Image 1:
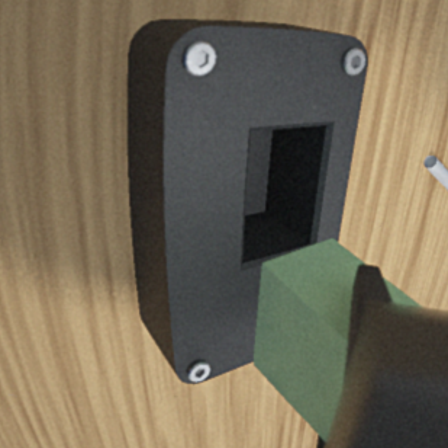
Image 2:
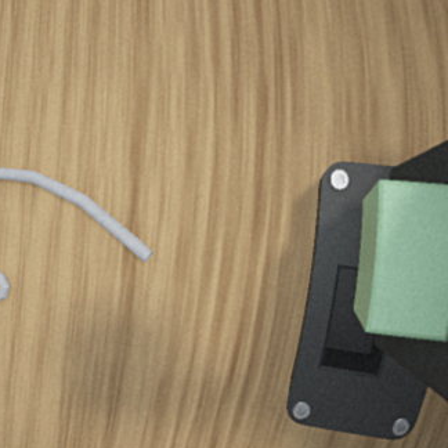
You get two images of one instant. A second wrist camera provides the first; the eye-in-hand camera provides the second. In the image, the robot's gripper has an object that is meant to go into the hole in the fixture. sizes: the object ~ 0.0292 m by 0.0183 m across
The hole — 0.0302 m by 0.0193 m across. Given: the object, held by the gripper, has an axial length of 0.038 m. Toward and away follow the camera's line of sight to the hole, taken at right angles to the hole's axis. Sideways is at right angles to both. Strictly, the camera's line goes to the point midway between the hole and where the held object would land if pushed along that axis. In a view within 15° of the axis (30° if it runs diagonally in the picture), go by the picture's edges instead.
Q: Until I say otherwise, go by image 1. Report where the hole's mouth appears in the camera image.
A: (286,196)
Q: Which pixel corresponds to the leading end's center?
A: (288,302)
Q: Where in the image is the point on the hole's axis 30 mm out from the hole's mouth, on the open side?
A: (384,261)
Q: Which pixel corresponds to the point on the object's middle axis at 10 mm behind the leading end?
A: (317,329)
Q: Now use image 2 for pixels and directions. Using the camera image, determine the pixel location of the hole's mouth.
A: (361,323)
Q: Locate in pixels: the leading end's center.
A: (390,257)
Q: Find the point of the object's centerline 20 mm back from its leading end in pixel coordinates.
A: (402,258)
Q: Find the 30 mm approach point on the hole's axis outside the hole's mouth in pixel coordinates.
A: (374,354)
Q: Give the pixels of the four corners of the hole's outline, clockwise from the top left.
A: (340,268), (399,276), (378,375), (321,367)
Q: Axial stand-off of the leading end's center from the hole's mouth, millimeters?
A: 9.4 mm
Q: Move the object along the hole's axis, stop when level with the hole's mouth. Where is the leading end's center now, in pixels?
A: (384,254)
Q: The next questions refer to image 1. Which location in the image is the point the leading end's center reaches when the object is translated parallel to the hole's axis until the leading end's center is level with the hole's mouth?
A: (265,280)
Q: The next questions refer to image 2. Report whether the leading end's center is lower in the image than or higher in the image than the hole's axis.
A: higher
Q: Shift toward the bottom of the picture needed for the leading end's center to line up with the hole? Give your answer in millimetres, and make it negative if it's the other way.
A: 20.5
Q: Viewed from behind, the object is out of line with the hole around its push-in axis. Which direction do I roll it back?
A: Clockwise
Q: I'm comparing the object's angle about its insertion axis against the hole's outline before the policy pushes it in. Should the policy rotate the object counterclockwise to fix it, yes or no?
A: No.
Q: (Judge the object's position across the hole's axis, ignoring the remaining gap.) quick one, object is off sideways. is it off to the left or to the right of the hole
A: to the right
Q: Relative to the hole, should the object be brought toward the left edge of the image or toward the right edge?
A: It should be brought toward the left edge.
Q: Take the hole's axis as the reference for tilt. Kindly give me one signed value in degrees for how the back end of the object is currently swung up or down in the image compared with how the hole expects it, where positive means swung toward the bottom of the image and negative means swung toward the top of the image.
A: -5°
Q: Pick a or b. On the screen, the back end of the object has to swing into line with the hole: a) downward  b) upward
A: a
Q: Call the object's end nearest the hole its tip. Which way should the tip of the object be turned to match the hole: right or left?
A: Left
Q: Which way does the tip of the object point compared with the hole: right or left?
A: Right
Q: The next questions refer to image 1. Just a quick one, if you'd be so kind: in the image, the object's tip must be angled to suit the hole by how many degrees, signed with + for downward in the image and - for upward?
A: +2°
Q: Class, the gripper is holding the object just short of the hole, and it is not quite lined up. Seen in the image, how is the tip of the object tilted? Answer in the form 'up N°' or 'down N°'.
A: up 2°
